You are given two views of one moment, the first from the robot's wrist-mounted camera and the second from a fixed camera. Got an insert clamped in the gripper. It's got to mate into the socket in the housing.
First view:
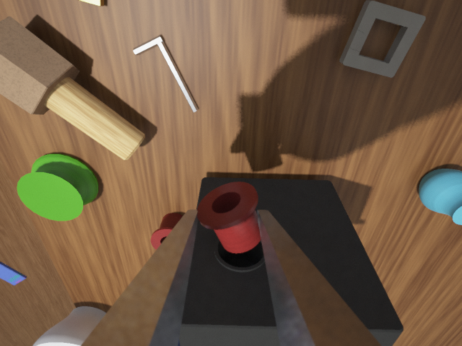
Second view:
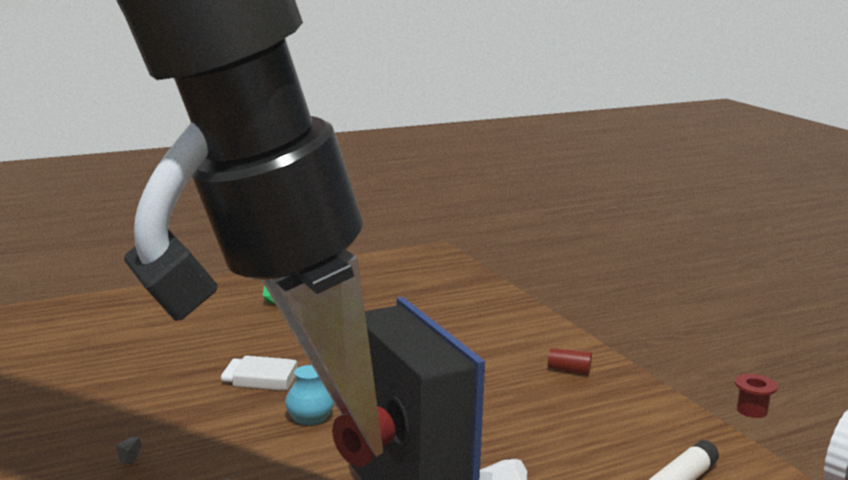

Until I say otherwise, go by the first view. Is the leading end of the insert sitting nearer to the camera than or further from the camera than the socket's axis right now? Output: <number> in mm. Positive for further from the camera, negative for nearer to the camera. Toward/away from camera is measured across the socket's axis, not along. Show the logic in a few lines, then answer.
The first view: leading end at [242, 235], socket at [241, 247]
The second view: leading end at [380, 424], socket at [395, 421]
Let g be the gap along the axis, d the offset away from the first view's camera, and s the offset to the right in the first view
s ≈ 0.2 mm
In the first view it looks 5.7 mm out along the axis: 0.66 g + 0.75 d = 5.7
In the second view it looks 8.1 mm out along the axis: 0.92 g + 0.22 d + 0.31 s = 8.1
Solving: g = 8.8 mm, d = -0.1 mm
=> -0.1
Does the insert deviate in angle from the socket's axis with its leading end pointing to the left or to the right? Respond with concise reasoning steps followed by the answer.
Leading end at [242, 235]
20 mm back along its center line: [227, 204]
If it were straight, that would be at [244, 202]
The difference has a component of 16.8 px to the left
At about 2.3 px/mm, that's 16.8 / 2.3 = 7.3 mm
Its back end leans asin(7.3 / 20) = 21° that way, so its leading end points to the right
=> right
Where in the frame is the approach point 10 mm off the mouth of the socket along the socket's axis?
[241, 233]
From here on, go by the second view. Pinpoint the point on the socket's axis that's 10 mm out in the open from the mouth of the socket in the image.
[378, 425]
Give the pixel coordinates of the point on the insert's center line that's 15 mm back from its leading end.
[360, 435]
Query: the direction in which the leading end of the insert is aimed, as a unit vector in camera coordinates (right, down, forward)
[0.66, -0.25, 0.71]
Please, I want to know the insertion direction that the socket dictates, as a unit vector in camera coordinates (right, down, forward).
[0.89, -0.14, 0.44]
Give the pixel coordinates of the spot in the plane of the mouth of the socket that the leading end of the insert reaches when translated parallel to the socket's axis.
[395, 421]
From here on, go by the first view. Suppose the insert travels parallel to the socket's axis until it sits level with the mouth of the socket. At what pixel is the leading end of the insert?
[241, 247]
